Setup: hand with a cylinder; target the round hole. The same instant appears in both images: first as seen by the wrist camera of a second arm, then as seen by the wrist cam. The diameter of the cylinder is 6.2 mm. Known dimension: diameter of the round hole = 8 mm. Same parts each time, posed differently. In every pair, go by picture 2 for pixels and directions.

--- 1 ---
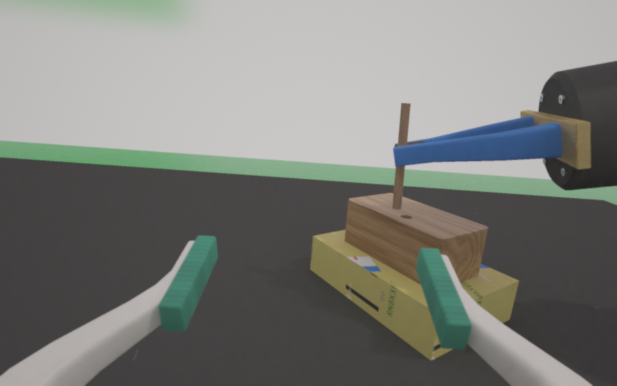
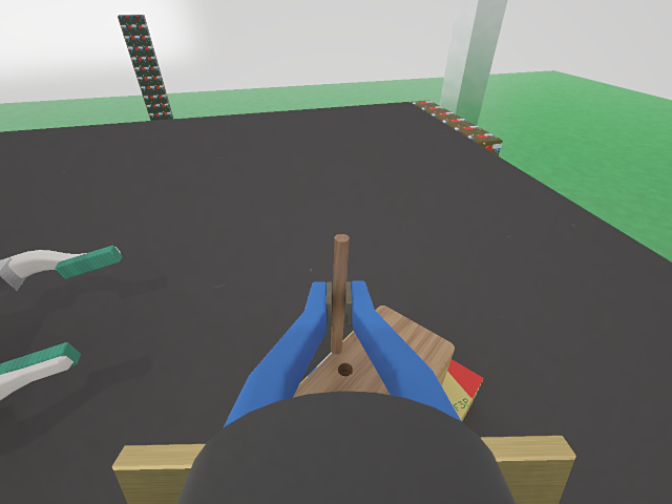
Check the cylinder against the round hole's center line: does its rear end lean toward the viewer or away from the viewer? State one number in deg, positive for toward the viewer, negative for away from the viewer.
-3
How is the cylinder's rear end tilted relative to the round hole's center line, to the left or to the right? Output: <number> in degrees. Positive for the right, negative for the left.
2
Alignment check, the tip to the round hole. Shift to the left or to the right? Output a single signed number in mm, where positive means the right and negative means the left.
5
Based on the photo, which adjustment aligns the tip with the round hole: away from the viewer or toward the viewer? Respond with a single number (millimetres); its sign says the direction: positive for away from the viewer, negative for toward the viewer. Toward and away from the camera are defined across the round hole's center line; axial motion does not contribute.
-7
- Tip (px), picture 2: (336, 349)
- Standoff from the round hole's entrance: 6 mm

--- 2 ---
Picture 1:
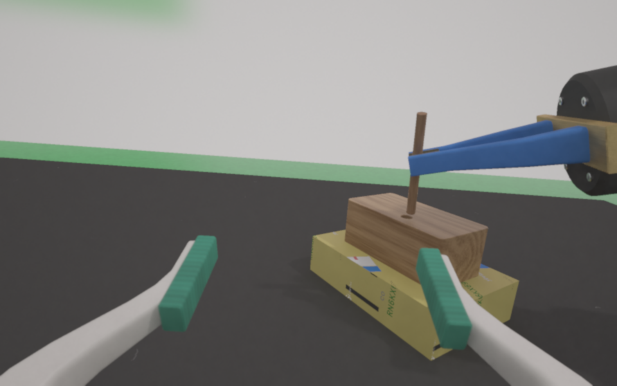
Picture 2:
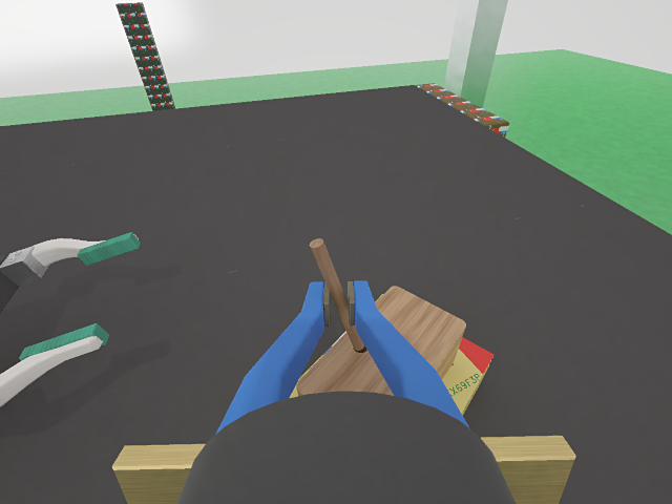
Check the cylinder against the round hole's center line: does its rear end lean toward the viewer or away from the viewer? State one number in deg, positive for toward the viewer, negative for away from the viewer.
-1
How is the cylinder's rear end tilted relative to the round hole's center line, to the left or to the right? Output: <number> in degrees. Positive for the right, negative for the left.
-15
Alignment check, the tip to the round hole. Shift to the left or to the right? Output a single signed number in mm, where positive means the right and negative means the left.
1
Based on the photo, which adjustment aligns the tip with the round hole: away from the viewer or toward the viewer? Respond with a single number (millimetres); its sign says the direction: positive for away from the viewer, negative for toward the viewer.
2
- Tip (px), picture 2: (358, 345)
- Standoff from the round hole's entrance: 4 mm

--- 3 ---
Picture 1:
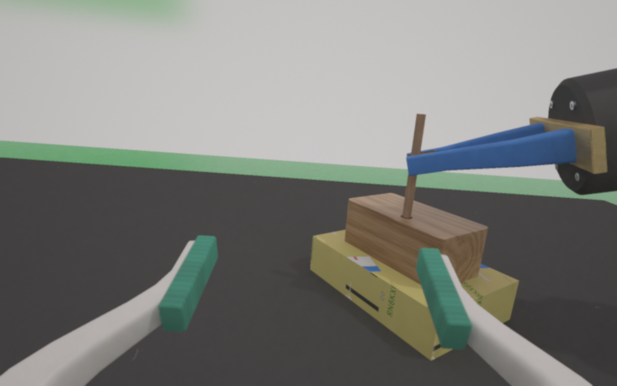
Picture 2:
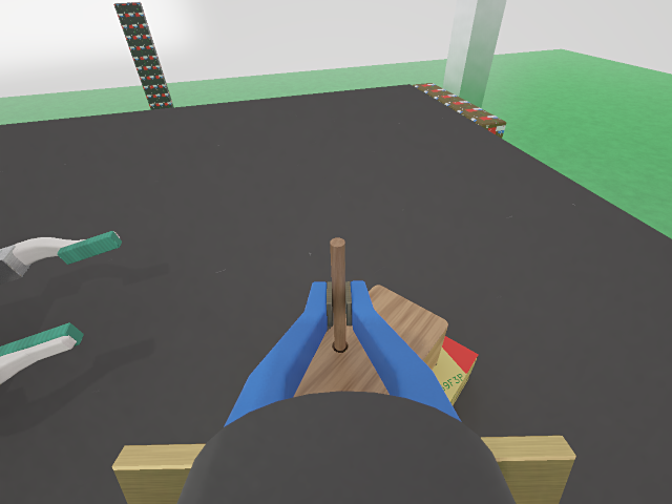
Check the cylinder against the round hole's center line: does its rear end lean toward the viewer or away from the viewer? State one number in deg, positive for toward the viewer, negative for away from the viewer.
0
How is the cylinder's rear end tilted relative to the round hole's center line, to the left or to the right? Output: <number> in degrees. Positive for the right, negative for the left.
0
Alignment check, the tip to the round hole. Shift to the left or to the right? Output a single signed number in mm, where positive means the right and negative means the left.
0
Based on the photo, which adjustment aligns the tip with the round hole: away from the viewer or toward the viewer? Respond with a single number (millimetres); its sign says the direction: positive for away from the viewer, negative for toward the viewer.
0
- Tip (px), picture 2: (340, 345)
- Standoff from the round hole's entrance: 0 mm

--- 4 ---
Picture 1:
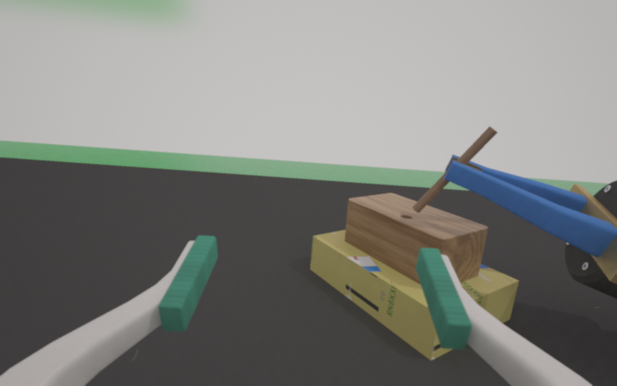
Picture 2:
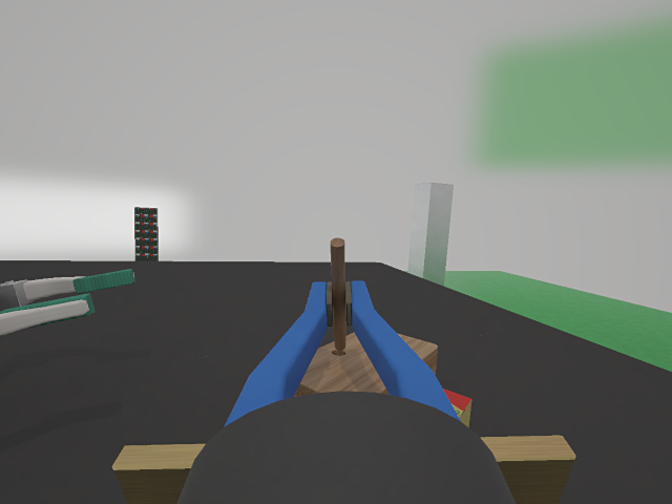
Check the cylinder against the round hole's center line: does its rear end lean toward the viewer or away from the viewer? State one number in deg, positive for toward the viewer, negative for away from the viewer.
33
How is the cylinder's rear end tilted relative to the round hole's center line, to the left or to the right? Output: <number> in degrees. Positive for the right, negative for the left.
-3
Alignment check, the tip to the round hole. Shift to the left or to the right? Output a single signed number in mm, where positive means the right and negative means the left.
-1
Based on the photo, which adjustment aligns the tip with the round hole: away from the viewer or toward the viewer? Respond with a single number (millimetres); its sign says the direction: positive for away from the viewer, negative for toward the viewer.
6
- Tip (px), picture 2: (340, 345)
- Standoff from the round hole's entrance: 6 mm

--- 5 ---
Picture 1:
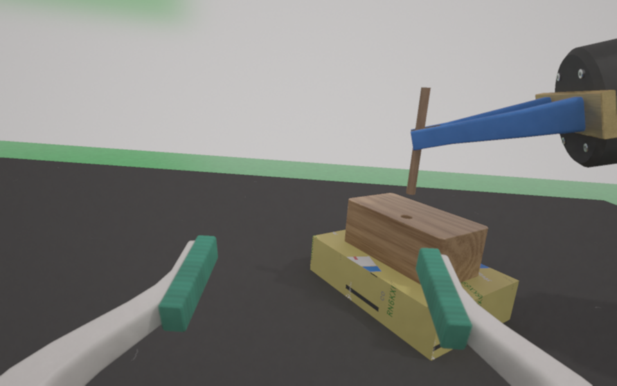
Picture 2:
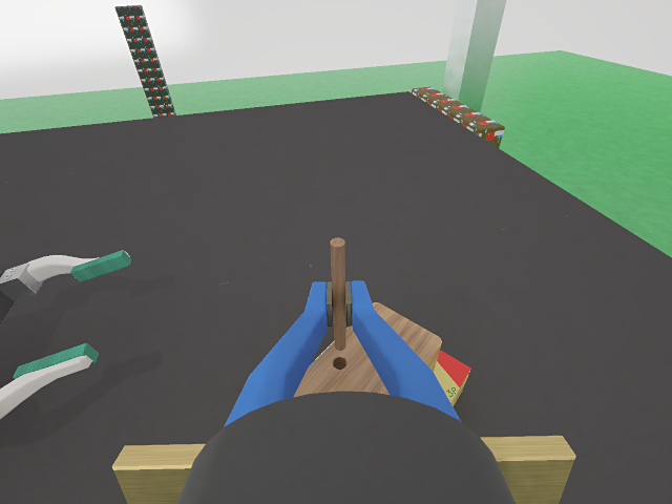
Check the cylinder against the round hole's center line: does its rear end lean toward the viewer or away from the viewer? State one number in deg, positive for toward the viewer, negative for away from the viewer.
0
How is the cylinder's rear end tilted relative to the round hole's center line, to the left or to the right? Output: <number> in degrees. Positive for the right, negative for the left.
0
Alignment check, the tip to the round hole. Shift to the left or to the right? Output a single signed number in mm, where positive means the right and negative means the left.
0
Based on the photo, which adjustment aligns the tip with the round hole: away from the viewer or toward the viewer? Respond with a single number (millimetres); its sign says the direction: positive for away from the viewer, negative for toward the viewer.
0
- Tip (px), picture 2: (340, 345)
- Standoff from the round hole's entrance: 17 mm

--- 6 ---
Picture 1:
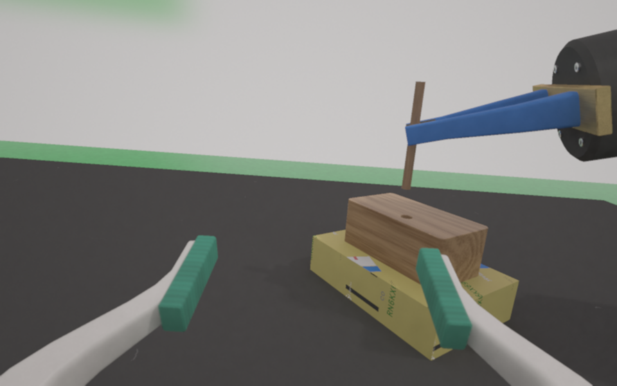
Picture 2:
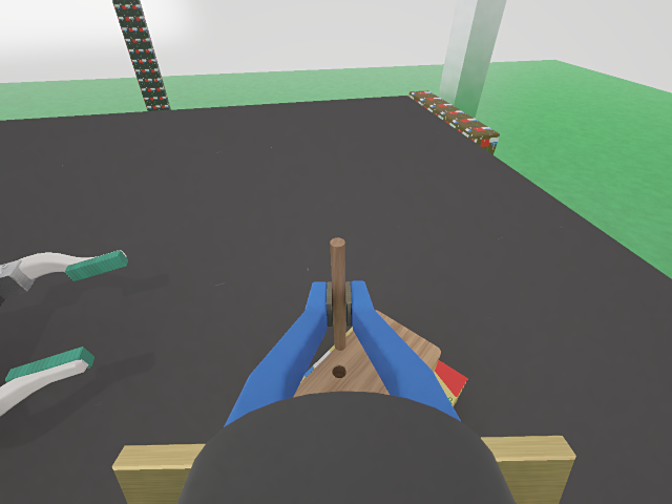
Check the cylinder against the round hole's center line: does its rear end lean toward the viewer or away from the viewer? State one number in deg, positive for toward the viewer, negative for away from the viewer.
0
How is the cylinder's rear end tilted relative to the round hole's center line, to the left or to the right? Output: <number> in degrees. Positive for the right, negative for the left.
-2
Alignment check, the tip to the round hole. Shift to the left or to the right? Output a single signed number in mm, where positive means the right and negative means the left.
0
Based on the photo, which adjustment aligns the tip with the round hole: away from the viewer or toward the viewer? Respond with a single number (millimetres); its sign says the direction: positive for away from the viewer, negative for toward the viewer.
-3
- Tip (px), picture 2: (340, 345)
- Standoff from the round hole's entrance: 20 mm
